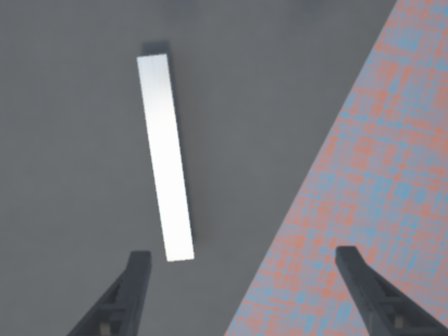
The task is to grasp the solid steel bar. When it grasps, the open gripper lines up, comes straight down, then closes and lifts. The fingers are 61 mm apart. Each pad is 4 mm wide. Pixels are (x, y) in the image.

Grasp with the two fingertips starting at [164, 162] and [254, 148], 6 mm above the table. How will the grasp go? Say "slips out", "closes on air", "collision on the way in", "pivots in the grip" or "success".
collision on the way in
